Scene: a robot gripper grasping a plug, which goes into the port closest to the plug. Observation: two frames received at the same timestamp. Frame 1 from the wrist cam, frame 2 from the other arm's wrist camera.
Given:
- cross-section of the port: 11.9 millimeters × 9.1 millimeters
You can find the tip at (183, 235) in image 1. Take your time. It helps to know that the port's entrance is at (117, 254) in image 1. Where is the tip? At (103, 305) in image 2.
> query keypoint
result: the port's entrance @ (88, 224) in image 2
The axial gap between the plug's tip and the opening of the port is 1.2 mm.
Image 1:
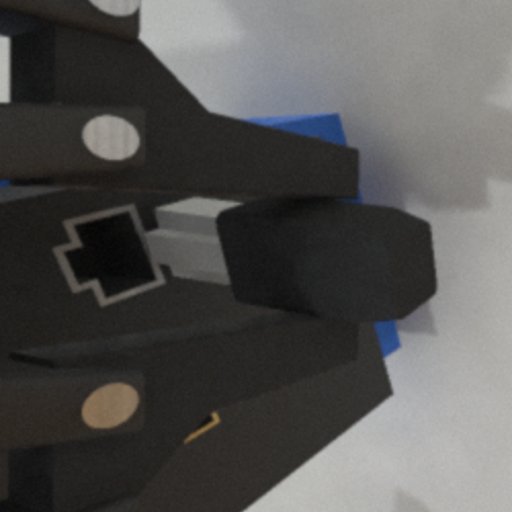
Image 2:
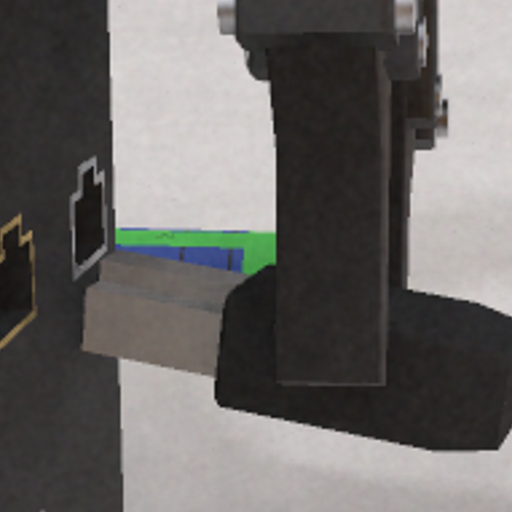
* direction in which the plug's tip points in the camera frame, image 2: [-0.95, -0.20, 0.24]
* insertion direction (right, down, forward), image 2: [-0.99, -0.05, 0.16]
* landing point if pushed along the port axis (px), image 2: (91, 305)
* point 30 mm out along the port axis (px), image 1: (248, 264)
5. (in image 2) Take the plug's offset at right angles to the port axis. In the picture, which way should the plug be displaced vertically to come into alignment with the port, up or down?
Up
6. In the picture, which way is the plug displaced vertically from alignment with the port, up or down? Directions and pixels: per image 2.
Down
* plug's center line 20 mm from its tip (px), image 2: (287, 342)
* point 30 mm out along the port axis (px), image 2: (380, 233)
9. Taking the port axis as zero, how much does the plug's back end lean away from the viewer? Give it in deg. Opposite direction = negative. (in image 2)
-6
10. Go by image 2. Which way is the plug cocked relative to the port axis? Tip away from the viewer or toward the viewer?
away
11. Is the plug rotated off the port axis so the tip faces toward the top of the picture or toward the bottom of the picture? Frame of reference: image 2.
up
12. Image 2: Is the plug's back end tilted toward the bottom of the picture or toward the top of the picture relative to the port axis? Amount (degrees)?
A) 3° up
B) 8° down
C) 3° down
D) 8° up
B
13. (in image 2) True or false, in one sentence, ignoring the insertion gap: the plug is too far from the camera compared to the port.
True, it is too far from the camera.
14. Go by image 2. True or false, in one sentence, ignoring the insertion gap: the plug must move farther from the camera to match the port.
False, it must not move farther from the camera.
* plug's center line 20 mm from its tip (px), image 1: (283, 250)
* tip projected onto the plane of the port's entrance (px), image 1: (178, 235)
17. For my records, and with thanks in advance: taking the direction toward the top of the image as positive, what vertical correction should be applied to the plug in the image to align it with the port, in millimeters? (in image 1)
-3.6 mm
